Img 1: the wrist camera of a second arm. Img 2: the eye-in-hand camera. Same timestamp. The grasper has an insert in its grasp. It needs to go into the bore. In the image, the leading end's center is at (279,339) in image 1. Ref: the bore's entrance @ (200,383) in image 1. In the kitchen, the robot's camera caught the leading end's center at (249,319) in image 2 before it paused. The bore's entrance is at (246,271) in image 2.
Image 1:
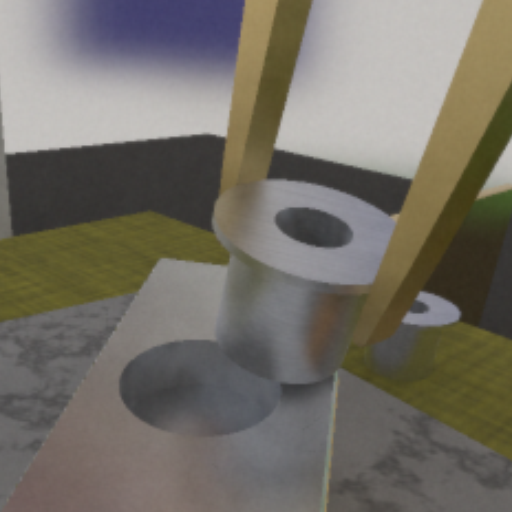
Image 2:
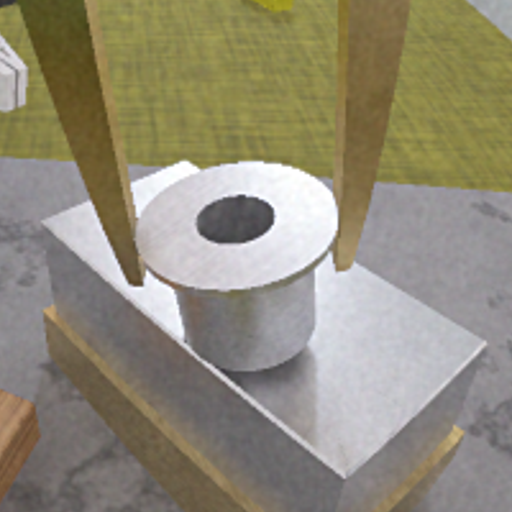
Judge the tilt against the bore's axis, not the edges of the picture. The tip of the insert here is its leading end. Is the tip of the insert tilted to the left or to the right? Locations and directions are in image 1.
The tip is tilted to the left.
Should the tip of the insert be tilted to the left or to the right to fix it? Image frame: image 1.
The tip should be tilted to the right.
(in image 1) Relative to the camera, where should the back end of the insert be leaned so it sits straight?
Away from the camera
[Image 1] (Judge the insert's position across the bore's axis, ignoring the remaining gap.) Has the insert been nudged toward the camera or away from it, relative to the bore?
Away from it
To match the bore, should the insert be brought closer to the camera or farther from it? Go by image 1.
Closer
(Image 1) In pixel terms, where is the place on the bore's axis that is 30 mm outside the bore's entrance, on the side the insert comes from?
(205,247)
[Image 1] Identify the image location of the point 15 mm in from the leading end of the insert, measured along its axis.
(297,281)
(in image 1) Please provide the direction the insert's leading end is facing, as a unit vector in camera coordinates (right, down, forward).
[-0.15, 0.74, 0.66]
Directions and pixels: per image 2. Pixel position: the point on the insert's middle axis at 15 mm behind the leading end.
(242,267)
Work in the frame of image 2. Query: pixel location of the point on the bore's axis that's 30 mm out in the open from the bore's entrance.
(252,163)
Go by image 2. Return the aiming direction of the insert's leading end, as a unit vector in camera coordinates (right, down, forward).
[0.14, 0.80, 0.58]
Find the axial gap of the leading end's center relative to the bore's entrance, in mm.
3.6
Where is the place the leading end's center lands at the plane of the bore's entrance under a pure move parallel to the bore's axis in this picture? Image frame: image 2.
(248,331)
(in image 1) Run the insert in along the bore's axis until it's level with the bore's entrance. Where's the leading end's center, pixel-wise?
(277,352)
